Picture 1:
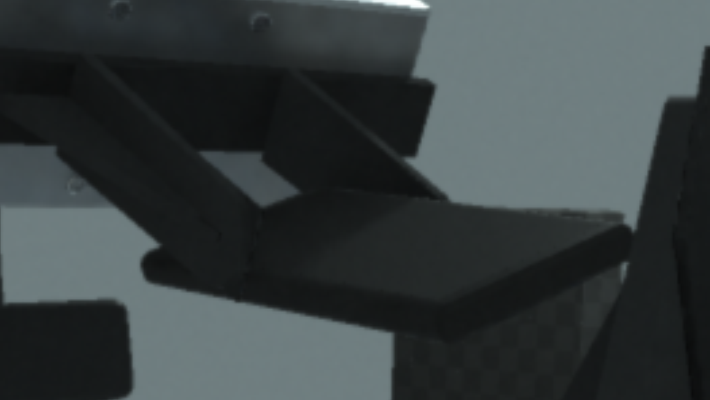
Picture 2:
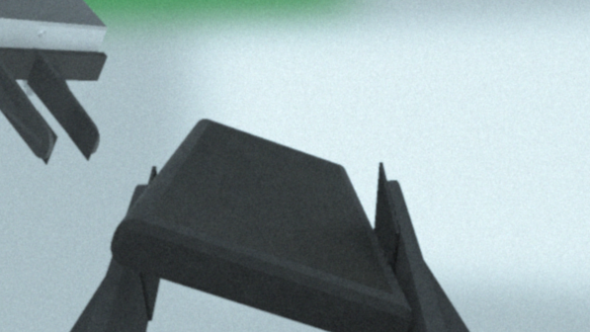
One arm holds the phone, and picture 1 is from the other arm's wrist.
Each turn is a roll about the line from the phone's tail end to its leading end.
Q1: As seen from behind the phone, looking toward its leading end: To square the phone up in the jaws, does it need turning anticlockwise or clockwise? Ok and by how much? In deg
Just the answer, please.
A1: 20.2 degrees anticlockwise
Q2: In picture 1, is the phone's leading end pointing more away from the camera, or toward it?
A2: Toward
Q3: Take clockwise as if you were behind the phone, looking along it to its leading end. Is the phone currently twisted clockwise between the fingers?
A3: Yes
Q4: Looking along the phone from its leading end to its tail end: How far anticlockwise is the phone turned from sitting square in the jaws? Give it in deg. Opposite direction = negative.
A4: 20.2
